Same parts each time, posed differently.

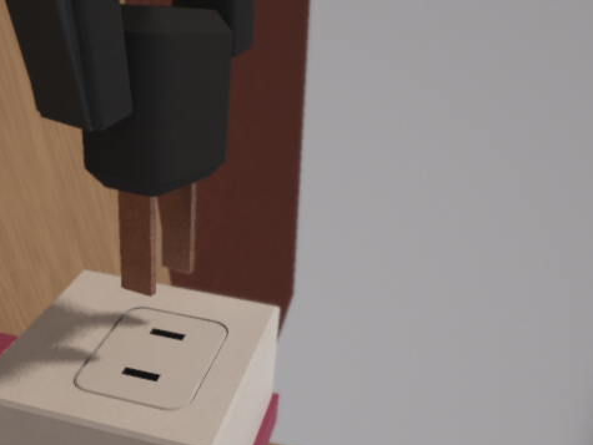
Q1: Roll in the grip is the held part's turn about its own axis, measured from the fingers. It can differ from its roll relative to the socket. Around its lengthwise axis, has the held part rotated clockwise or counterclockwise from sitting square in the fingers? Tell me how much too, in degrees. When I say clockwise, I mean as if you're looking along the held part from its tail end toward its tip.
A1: Counterclockwise, 4 deg
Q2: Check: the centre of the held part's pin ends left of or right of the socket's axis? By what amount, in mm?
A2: Right, 2 mm
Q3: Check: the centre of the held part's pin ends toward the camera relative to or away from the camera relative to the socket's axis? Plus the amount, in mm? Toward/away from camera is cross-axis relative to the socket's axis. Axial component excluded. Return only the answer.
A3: Away, 7 mm
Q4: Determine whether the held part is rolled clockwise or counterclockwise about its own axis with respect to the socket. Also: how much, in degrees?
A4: Clockwise, 11 deg
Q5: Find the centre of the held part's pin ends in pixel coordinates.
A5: (158, 280)
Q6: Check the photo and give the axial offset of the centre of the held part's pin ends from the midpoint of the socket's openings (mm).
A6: 11 mm

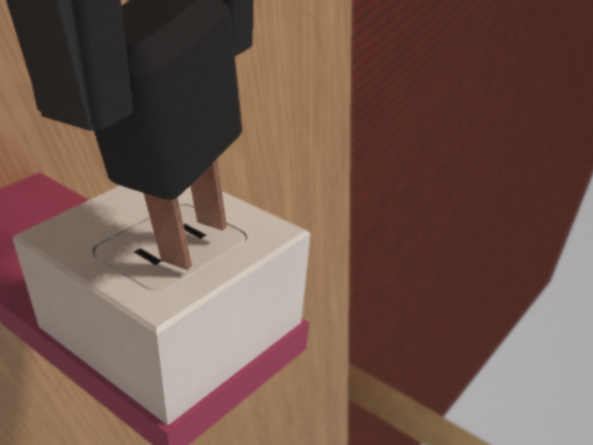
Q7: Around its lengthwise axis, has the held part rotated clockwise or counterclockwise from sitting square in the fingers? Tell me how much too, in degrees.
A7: 0 deg
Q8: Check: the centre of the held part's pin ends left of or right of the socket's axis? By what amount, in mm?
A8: Right, 5 mm
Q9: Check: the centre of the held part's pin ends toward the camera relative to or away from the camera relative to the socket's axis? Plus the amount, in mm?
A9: Toward, 5 mm
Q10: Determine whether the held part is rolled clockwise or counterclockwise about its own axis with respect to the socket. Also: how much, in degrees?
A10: Counterclockwise, 11 deg
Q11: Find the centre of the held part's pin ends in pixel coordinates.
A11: (194, 244)
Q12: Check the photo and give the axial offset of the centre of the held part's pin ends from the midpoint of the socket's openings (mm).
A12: 3 mm

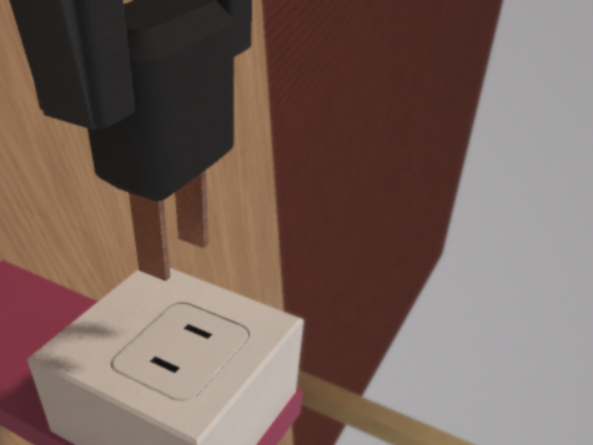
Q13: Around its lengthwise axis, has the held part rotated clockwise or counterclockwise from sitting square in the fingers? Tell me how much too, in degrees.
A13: 0 deg
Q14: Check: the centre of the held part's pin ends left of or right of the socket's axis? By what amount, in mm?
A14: 0 mm
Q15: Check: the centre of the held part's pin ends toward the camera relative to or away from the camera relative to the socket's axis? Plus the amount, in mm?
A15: 0 mm
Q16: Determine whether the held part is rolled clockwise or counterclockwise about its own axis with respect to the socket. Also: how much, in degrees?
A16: 0 deg
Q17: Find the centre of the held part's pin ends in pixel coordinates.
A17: (174, 258)
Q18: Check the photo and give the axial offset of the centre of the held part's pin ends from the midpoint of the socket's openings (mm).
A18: 24 mm

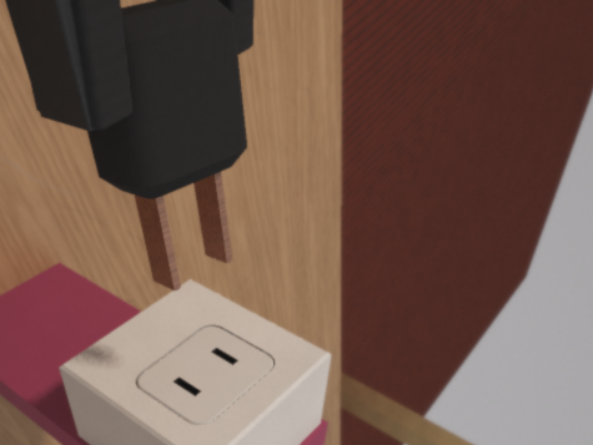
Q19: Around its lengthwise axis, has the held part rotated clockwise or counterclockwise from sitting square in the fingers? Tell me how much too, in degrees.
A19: Clockwise, 14 deg
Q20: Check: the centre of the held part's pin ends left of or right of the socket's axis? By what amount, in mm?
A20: Left, 1 mm
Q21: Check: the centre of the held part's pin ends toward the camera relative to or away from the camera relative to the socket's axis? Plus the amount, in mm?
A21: Toward, 4 mm
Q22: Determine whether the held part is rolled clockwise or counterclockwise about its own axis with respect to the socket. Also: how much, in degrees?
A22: Clockwise, 6 deg
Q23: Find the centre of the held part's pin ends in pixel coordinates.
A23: (193, 272)
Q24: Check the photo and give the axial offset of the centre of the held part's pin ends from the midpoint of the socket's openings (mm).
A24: 30 mm

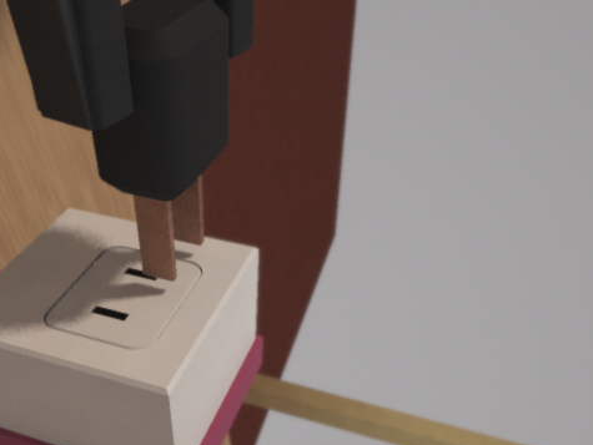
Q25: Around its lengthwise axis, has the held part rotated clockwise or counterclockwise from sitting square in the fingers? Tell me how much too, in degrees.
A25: Counterclockwise, 11 deg
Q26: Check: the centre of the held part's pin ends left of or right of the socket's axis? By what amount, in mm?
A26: Right, 10 mm
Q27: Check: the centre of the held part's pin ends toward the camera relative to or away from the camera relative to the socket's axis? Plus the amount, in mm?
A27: Away, 6 mm
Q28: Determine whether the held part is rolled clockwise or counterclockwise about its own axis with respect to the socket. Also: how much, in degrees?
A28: Clockwise, 1 deg
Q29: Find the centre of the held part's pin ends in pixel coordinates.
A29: (174, 258)
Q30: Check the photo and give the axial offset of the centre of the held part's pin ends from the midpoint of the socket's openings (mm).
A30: 2 mm

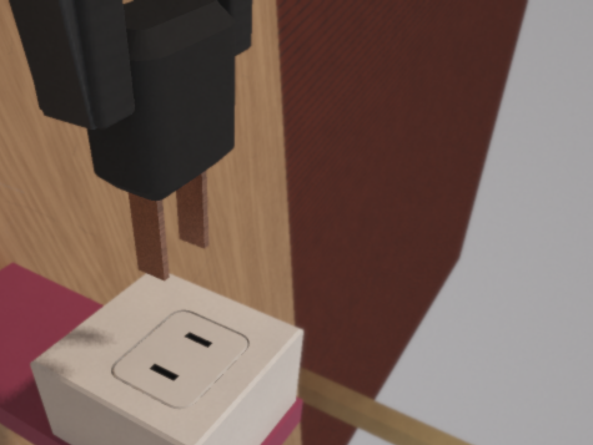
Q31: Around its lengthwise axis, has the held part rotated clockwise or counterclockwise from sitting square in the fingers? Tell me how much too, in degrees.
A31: Clockwise, 2 deg
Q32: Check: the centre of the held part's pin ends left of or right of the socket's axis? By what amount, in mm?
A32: 0 mm
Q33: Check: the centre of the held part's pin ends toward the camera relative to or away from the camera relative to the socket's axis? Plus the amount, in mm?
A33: 0 mm
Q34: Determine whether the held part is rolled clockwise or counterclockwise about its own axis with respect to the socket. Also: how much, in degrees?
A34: 0 deg
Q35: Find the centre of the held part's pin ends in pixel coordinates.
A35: (174, 258)
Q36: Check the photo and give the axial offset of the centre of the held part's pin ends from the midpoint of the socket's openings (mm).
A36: 26 mm

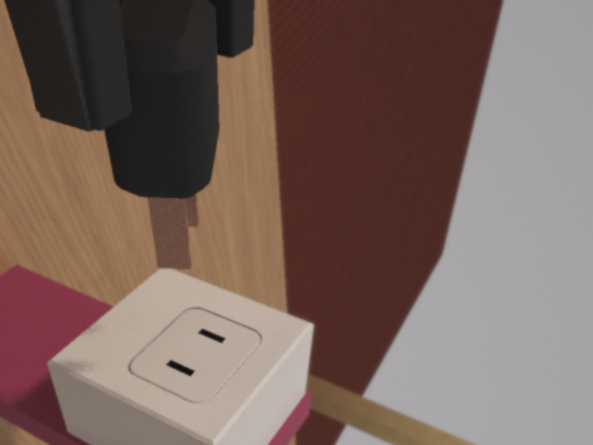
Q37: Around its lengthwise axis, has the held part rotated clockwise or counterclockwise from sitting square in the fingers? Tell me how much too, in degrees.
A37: Counterclockwise, 28 deg
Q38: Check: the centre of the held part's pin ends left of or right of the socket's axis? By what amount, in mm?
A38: Left, 2 mm
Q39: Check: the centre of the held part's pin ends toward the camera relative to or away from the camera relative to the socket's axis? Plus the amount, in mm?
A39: Away, 2 mm
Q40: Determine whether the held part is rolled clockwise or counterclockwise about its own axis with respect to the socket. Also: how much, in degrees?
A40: Counterclockwise, 28 deg
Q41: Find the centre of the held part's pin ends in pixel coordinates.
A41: (179, 245)
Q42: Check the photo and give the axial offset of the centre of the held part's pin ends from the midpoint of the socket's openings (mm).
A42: 28 mm

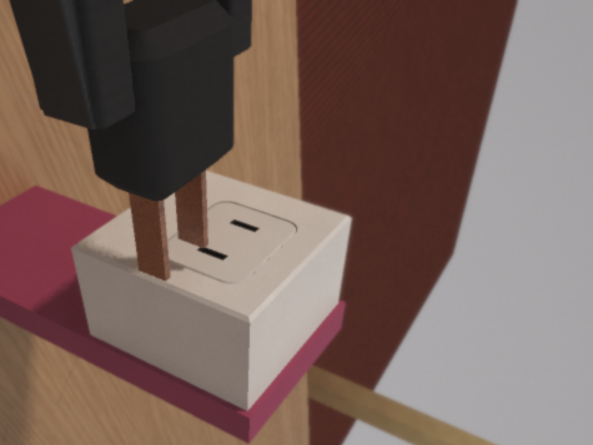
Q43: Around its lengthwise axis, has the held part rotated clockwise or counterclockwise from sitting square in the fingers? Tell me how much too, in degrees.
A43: 0 deg
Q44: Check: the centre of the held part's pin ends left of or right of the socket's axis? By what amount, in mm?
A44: Left, 11 mm
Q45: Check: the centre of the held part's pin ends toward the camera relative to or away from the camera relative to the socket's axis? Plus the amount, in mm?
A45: Toward, 14 mm
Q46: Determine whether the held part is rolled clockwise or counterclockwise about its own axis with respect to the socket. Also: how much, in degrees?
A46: Counterclockwise, 1 deg
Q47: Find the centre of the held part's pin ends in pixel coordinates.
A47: (174, 258)
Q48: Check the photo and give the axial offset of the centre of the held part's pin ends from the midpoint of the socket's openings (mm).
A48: 5 mm
